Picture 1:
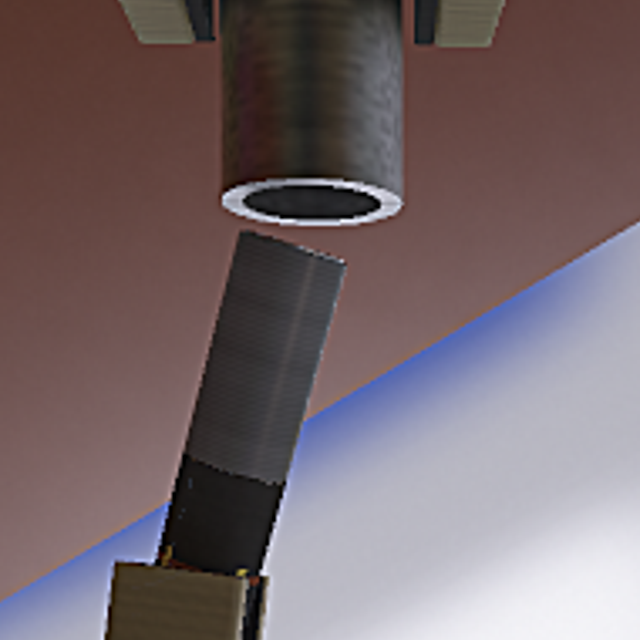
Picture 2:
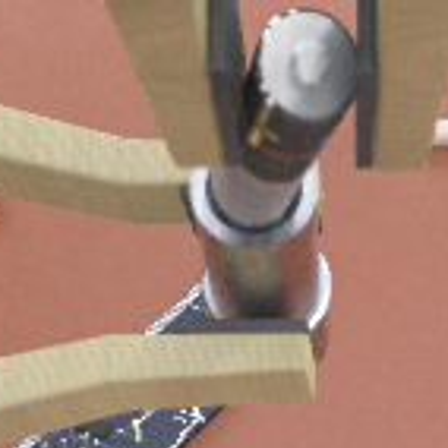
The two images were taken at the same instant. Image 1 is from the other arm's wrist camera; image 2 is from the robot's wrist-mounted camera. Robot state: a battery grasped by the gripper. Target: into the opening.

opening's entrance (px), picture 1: x=312, y=203
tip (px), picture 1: x=294, y=244
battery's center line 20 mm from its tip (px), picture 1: x=239, y=450
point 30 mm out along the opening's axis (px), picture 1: x=313, y=527
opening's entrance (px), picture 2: x=253, y=188
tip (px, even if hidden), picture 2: x=251, y=184
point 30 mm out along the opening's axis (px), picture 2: x=235, y=32
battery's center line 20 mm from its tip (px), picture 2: x=273, y=138
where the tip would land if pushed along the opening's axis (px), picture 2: x=253, y=200
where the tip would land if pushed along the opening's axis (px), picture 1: x=294, y=203
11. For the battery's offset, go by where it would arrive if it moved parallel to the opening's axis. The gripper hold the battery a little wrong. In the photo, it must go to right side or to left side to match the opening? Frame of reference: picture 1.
Right side
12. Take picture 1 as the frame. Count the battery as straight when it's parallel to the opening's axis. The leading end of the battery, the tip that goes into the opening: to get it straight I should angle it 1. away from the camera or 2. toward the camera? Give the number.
1
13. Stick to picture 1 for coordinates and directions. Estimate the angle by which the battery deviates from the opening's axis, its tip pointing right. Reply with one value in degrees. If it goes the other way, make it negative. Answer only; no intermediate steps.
16.0
